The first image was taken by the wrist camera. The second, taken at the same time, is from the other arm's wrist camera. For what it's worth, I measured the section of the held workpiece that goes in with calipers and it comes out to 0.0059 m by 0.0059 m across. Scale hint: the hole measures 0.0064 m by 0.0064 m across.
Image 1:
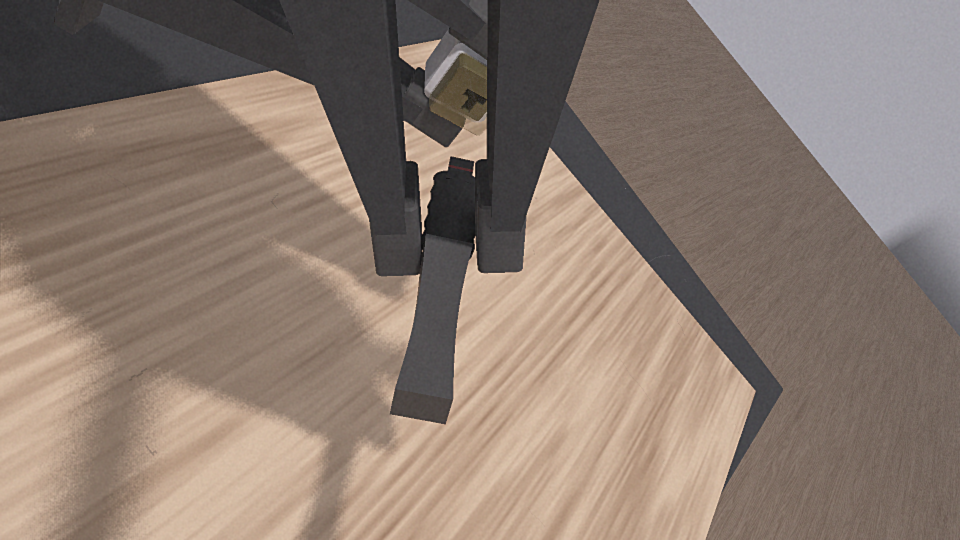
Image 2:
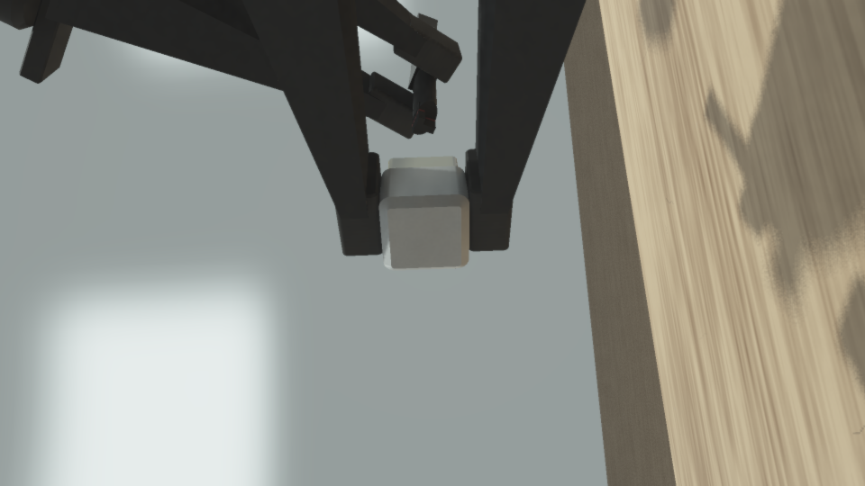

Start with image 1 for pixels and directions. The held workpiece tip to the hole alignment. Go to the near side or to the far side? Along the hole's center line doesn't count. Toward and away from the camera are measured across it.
far side
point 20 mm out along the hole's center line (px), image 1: (472, 148)
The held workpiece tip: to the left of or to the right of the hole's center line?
left
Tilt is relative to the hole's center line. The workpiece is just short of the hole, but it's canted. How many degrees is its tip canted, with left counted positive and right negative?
-6°
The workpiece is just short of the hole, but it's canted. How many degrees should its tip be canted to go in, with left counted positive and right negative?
+6°
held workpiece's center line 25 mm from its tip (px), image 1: (449, 235)
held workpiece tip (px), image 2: (425, 128)
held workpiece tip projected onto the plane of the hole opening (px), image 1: (458, 99)
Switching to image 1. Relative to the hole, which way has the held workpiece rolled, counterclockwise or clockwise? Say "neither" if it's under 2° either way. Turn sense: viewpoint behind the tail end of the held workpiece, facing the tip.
counterclockwise
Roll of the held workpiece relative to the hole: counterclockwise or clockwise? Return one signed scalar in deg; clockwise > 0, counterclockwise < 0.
-23
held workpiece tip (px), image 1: (460, 167)
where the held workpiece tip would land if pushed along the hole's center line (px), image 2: (427, 175)
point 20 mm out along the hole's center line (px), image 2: (422, 151)
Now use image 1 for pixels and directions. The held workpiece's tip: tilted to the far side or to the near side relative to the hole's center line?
far side
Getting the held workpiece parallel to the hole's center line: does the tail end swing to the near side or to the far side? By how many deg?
far side, 3°
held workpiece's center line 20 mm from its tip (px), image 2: (424, 94)
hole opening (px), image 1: (470, 102)
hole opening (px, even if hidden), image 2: (423, 186)
